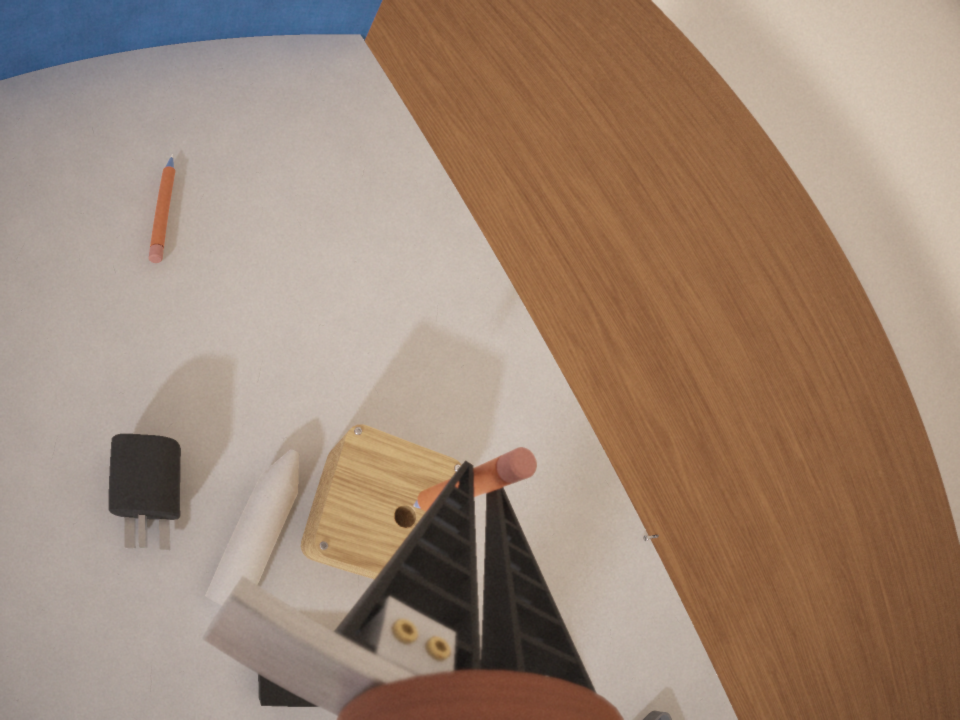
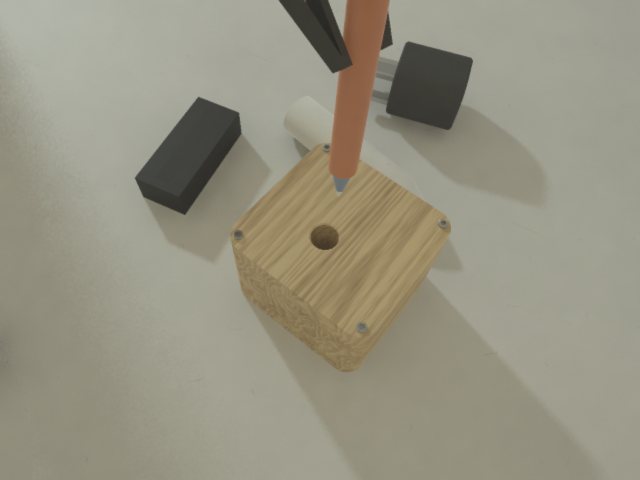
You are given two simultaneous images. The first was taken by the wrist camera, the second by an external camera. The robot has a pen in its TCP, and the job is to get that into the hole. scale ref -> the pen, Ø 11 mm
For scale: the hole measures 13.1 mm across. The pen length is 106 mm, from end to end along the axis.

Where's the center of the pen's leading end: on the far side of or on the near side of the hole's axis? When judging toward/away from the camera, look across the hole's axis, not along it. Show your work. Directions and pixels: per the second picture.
The second picture: leading end at (338, 195), hole at (324, 236)
The first picture: leading end at (414, 505), hole at (405, 516)
Let g be the gap along the axis, d the offset away from the second picture's camera, and s the offset to the right in the second picture
s ≈ 3.5 mm
In the second picture it looks 17.5 mm out along the axis: 0.49 g + 0.87 d - 0.01 s = 17.5
In the first picture it looks 6.0 mm out along the axis: 0.35 g - 0.93 d + 0.07 s = 6.0
Solving: g = 28.0 mm, d = 4.4 mm
=> far side
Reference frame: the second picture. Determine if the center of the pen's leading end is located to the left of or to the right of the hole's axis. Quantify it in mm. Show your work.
Leading end at (338, 195), hole at (324, 236)
Gap along the axis ≈ 28.0 mm
Pushed straight in, it lands at (333, 229)
Its miss has a component of 7.6 px right
Scale that way ≈ 2.2 px/mm
Offset = 7.6 / 2.2 = 3.5 mm
=> 3.5 mm right
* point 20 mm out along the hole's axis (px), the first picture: (418, 512)
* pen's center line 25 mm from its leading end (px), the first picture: (432, 498)
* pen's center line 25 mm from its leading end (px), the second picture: (344, 157)
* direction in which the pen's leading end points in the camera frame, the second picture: [-0.05, 0.48, 0.88]
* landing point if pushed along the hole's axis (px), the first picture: (396, 512)
